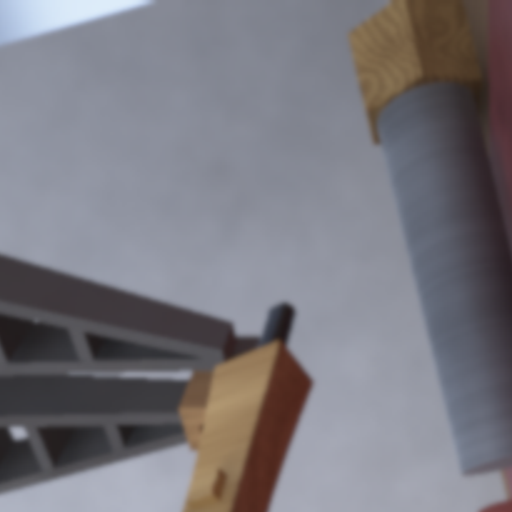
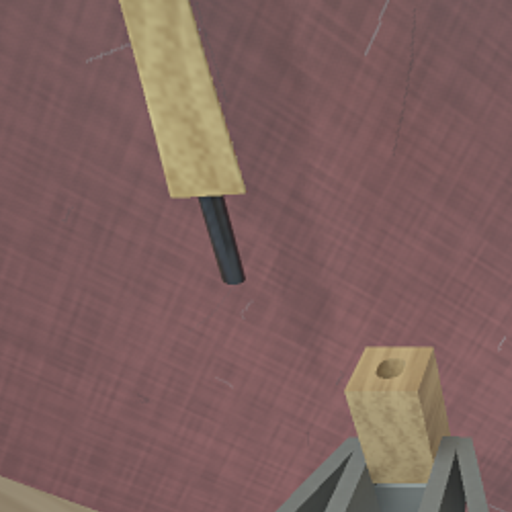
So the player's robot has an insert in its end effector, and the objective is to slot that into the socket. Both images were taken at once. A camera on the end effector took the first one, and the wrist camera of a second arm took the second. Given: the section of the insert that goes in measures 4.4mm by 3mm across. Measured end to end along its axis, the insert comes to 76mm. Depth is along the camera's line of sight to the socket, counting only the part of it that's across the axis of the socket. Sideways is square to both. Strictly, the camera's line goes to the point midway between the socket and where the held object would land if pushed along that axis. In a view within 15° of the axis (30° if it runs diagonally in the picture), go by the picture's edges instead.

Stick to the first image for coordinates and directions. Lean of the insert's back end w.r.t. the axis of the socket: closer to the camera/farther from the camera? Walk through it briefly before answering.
Tip at (282, 312)
30 mm back along its center line: (240, 458)
If it were straight, that would be at (248, 436)
The difference has a component of 24.6 px farther from the camera
At about 6.01 px/mm, that's 24.6 / 6.01 = 4.1 mm
Its back end leans asin(4.1 / 30) = 8° that way, so its tip points closer to the camera
=> farther
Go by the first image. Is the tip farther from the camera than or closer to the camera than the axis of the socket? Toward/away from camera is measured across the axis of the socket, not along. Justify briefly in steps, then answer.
The first image: tip at (282, 312), socket at (213, 430)
The second image: tip at (233, 277), socket at (390, 368)
Let g be the gap along the axis, d the offset away from the first image's camera, and s the offset to the right in the first image
s ≈ 4.9 mm
In the first image it looks -19.9 mm out along the axis: 0.64 g + 0.77 d - 0.02 s = -19.9
In the second image it looks 16.1 mm out along the axis: 0.86 g - 0.35 d + 0.37 s = 16.1
Solving: g = 4.6 mm, d = -29.5 mm
=> closer
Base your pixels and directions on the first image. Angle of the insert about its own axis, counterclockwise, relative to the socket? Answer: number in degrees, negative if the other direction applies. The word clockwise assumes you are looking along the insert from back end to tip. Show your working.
Across its tip, its midline runs from (276, 304) to (288, 320)
Matched to the socket, that would run from (280, 303) to (284, 320)
So it's rolled about 26° counterclockwise
=> 26
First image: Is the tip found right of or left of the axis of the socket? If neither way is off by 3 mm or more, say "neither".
right
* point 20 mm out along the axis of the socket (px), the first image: (188, 506)
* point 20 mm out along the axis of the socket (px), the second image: (351, 209)
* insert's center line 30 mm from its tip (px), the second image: (163, 28)
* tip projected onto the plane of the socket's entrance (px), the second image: (244, 306)
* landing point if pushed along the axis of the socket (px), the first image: (286, 297)
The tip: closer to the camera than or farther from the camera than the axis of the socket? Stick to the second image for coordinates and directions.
farther
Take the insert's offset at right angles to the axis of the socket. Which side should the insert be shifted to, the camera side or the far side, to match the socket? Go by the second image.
The camera side, 25.6 mm.
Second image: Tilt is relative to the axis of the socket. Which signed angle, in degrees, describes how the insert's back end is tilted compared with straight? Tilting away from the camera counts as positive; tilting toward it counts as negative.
-6°
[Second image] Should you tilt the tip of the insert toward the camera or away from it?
toward
